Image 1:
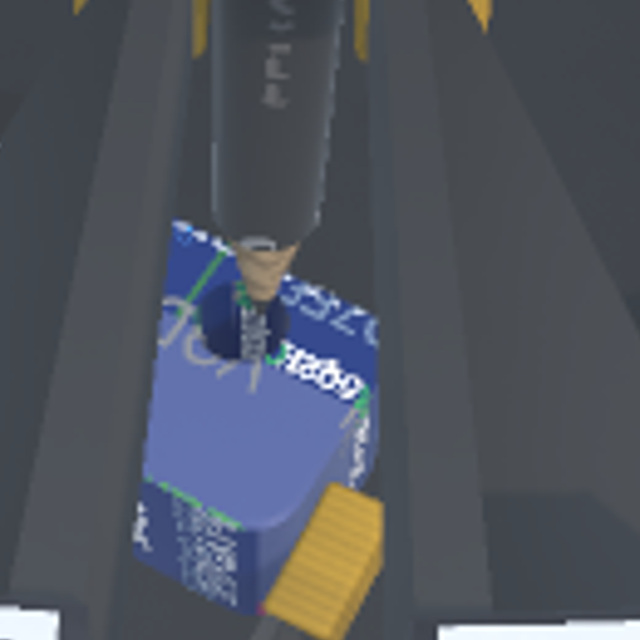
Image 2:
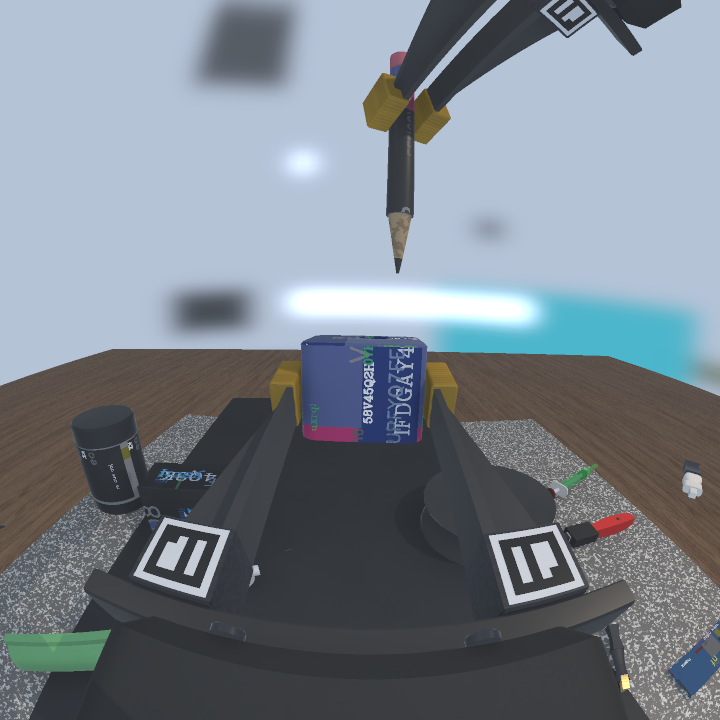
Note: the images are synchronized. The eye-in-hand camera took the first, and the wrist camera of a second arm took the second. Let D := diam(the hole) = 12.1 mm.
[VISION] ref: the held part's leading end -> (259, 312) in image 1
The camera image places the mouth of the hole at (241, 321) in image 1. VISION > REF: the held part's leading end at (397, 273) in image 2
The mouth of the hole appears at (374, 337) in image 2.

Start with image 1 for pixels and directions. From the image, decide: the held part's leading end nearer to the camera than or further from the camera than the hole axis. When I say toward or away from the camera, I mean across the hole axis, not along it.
Nearer
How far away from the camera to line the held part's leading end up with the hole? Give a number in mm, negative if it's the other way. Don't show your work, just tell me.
+12.5
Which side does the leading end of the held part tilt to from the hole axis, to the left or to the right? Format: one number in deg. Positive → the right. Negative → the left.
-1
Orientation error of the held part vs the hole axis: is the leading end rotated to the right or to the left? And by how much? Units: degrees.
1° left
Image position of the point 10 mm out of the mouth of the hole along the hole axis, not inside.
(241, 282)
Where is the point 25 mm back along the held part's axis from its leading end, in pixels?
(267, 192)
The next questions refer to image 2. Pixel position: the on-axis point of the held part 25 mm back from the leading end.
(400, 209)
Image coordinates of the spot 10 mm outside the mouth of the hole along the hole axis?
(375, 313)
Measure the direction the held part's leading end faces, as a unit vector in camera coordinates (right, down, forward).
[-0.05, 0.99, 0.16]
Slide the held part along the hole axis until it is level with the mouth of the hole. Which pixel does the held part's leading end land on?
(396, 340)
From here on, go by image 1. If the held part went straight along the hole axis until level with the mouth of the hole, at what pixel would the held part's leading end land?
(259, 409)
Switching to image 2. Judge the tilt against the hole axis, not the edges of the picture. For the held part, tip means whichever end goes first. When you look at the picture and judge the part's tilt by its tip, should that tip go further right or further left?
The tip should go further right.
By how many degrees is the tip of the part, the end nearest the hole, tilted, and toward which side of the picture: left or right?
2° to the left
